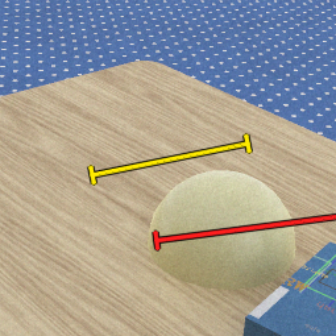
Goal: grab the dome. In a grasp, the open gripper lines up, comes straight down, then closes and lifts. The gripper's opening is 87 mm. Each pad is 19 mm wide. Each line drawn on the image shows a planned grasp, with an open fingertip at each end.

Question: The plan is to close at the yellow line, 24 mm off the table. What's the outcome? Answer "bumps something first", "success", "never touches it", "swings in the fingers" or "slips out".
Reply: never touches it
